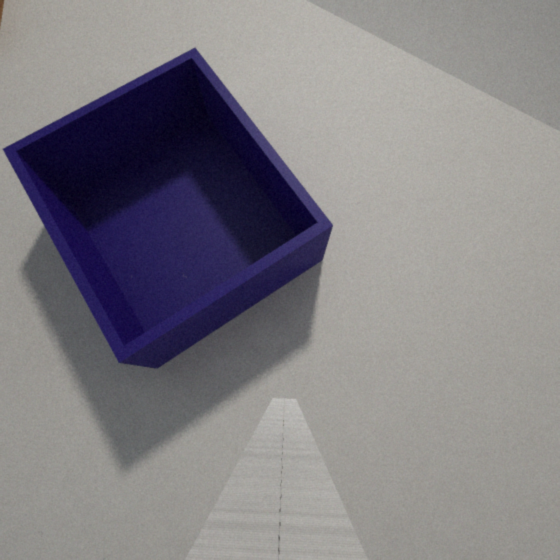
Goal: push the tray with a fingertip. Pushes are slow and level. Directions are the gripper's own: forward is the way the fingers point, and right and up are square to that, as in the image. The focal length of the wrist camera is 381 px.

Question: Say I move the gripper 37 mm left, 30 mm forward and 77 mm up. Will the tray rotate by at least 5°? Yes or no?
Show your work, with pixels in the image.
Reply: The push goes from (283, 413) to (198, 186).
In the image, it goes mostly up.
The center of mass is at (179, 214). Projected to the push's height, it's at (166, 193).
The push's line passes right of the center of mass.
Pushing up, right of the center of mass, turns it counterclockwise.
Answer: Yes

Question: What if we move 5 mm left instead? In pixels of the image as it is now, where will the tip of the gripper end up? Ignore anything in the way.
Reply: (269, 412)

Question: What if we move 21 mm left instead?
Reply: (220, 410)
